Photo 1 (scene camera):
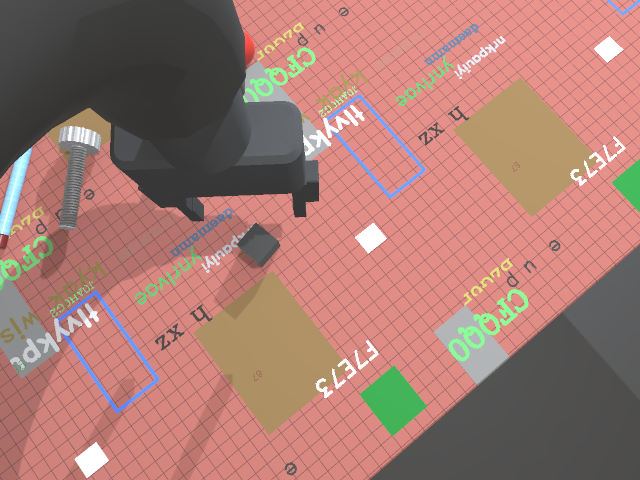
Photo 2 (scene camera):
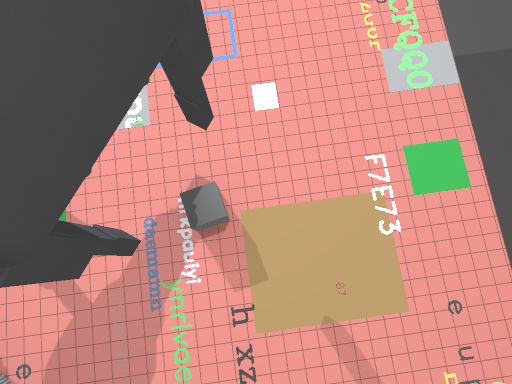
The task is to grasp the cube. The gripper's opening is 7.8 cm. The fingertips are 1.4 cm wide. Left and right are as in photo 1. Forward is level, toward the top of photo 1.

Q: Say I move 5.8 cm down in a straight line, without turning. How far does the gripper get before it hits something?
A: All the way
